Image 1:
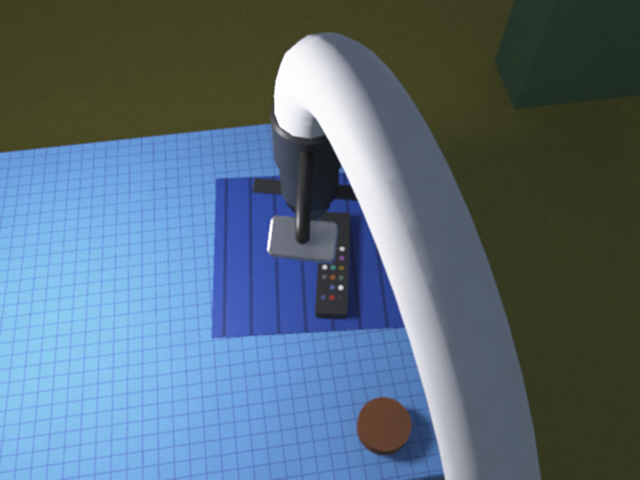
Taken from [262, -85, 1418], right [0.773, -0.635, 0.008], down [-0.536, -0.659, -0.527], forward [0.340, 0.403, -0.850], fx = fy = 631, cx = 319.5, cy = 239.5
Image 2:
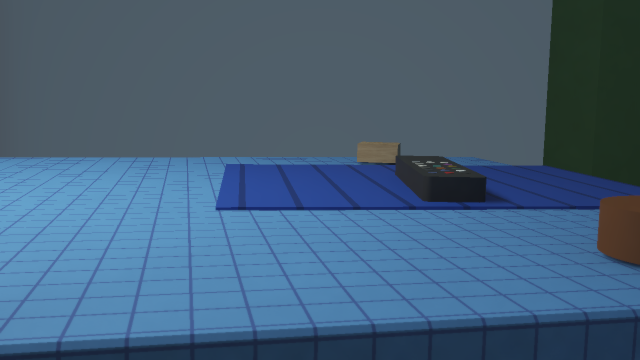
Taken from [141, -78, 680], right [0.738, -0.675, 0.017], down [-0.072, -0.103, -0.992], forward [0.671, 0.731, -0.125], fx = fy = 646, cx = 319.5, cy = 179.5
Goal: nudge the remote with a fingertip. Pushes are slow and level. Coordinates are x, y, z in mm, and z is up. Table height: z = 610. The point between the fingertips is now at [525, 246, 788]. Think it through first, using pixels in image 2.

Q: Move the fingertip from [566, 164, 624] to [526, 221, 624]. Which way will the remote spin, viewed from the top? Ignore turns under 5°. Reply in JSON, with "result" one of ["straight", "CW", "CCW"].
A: Center of mass: [434, 175]
Path: [525, 180] to [429, 176]
Looking along the push, its line passes 54 mm left of the center of mass.
Pushing on the left turns it clockwise.
Answer: {"result": "CW"}
